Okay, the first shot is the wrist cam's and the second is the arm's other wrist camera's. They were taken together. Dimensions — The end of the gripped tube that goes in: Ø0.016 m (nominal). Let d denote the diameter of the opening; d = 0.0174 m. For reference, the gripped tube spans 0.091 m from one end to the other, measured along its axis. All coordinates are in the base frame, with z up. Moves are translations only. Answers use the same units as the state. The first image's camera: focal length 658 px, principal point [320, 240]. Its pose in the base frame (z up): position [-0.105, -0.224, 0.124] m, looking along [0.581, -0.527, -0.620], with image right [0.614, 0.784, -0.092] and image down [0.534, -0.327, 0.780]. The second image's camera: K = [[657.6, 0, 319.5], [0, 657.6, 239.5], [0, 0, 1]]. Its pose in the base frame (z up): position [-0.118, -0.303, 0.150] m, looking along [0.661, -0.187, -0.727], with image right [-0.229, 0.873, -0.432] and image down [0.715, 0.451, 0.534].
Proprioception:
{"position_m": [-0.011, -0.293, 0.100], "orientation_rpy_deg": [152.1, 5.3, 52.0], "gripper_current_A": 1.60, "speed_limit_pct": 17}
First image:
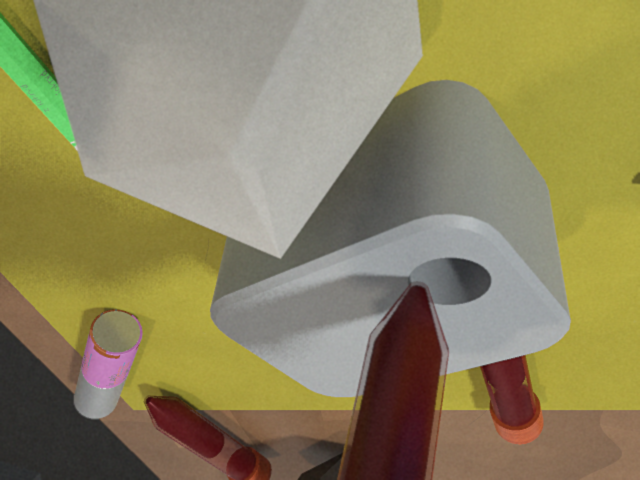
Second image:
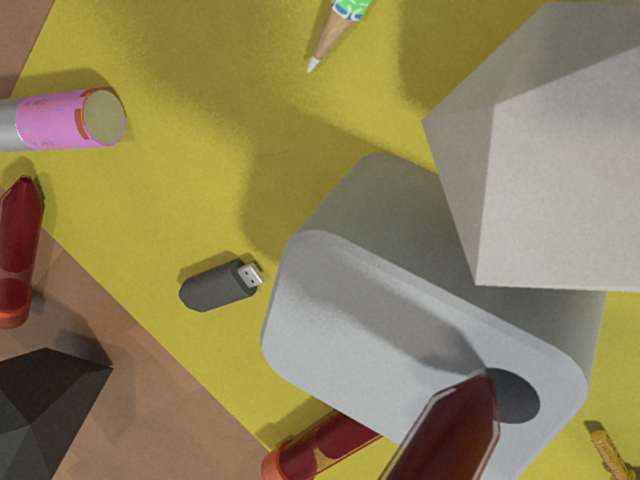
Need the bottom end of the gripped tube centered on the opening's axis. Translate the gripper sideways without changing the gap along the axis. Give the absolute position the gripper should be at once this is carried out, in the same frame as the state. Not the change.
[-0.007, -0.288, 0.100]
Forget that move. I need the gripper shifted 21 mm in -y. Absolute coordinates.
[-0.011, -0.314, 0.100]
